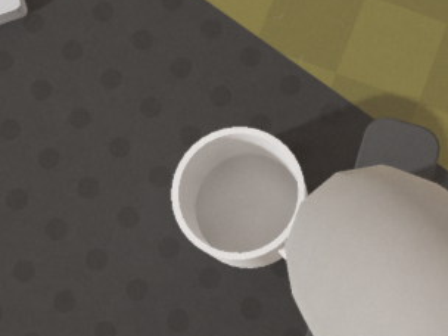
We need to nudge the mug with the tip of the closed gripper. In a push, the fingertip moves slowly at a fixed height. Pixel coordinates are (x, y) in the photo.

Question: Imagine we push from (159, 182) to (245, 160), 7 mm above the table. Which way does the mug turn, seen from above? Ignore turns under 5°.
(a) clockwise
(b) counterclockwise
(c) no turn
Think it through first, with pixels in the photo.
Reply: In the photo, it goes mostly right.
The center of mass is at (252, 209). Projected to the push's height, it's at (255, 213).
The push's line passes above the center of mass.
Pushing right, above the center of mass, turns it clockwise.
Answer: a
